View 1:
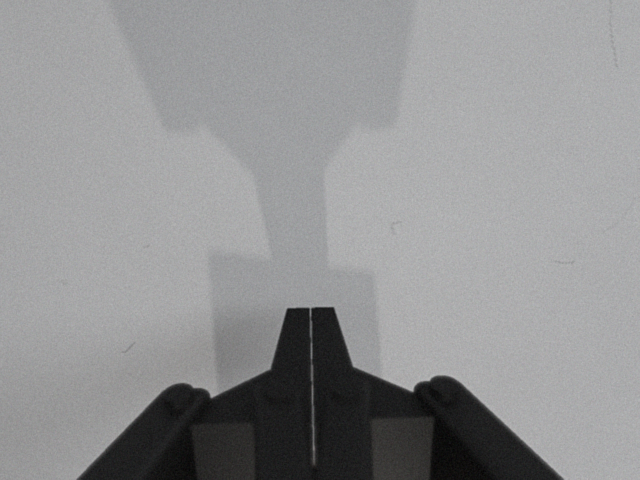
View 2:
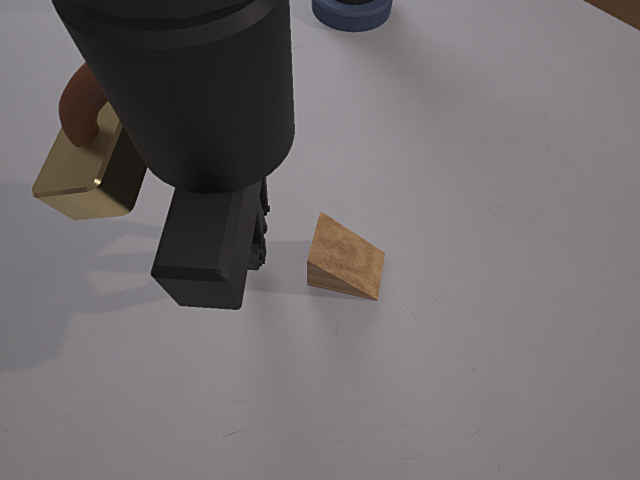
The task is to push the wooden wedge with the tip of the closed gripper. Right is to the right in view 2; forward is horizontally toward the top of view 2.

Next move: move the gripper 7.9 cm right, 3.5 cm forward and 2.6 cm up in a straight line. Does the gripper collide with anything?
Yes
